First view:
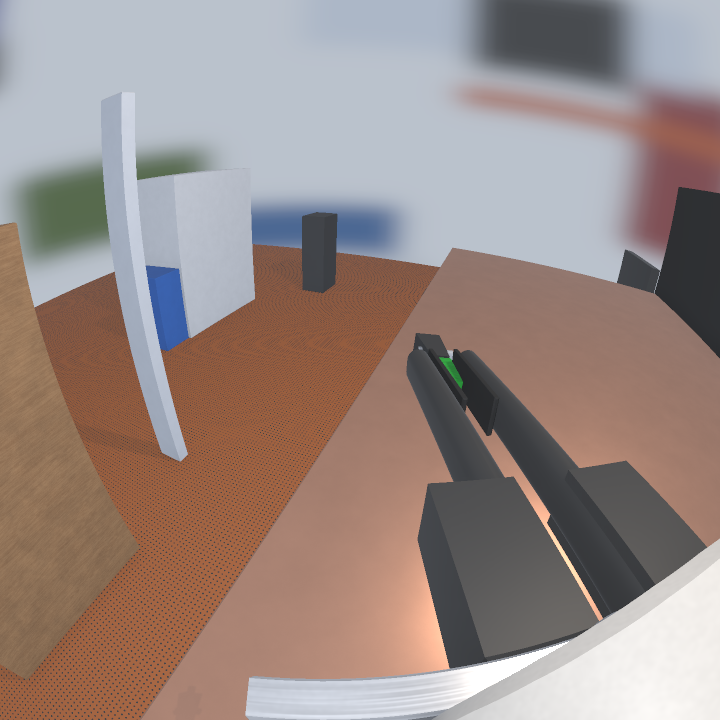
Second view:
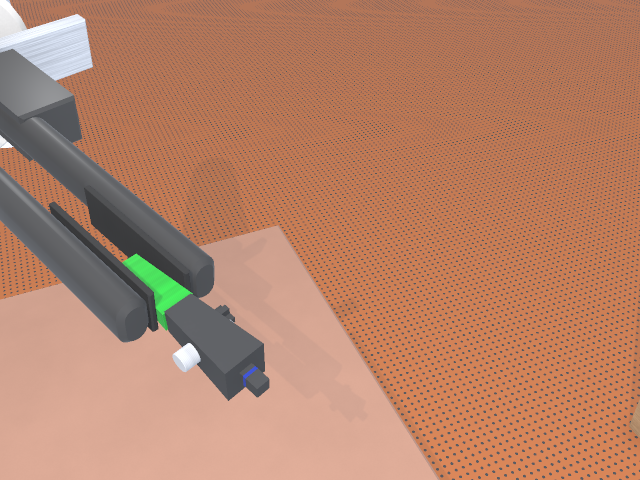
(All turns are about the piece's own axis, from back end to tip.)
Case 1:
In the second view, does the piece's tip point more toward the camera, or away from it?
Toward
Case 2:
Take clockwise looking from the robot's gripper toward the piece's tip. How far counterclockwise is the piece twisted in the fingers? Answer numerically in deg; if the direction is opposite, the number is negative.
-4
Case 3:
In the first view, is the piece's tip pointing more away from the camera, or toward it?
Away
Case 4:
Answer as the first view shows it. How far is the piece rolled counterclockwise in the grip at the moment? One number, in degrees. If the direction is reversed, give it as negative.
-4
